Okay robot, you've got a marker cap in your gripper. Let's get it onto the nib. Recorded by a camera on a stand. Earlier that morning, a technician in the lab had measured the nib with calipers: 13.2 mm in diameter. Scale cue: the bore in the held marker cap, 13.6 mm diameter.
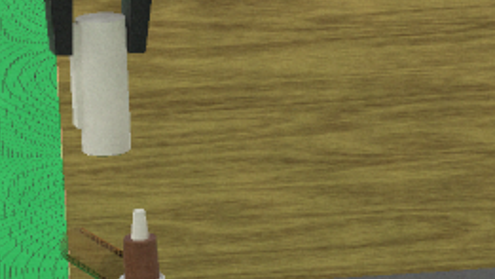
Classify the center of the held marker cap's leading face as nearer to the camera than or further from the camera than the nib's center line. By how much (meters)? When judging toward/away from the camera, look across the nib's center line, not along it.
Can't tell exactly from this view: somewhere between 0.005 m nearer and 0.005 m further. I'd look again from closer, or from another side.

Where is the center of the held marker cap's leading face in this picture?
[106, 149]

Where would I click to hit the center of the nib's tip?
[138, 210]

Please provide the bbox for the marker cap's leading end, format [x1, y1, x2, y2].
[82, 143, 130, 156]

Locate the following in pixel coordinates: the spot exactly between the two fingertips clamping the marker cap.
[97, 51]

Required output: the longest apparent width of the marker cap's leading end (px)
49 px

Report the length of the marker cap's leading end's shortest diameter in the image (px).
13 px

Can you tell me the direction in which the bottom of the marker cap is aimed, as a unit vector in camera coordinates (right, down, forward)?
[0.05, 0.90, 0.43]

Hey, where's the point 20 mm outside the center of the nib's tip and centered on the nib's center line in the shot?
[136, 155]

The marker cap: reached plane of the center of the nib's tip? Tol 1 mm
No

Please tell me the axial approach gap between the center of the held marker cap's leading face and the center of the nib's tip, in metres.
0.023 m

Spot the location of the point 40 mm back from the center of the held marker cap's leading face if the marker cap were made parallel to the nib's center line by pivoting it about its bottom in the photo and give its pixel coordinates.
[100, 35]

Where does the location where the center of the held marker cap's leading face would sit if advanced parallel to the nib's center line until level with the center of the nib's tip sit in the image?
[109, 214]
